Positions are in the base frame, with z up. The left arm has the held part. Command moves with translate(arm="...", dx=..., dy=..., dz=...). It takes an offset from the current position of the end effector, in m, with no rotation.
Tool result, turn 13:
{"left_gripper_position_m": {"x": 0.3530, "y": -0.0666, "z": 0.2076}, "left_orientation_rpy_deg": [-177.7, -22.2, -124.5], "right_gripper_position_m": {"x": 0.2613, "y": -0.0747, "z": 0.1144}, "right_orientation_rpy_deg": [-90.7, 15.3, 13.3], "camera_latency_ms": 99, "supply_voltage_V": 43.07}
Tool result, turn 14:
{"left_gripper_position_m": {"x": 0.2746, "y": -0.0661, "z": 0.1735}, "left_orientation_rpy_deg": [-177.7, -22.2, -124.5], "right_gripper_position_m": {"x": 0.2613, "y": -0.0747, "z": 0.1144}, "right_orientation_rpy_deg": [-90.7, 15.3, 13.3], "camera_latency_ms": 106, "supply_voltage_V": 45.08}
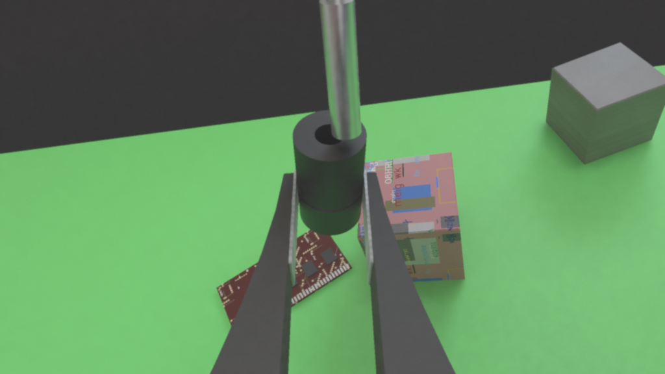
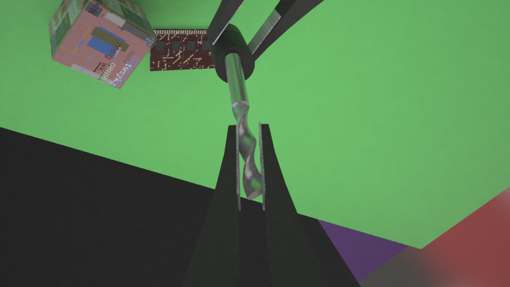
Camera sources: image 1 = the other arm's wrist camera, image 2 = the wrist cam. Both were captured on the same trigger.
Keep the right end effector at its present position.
translate(arm="right", dx=0.0000, dy=0.0000, dz=0.0000)
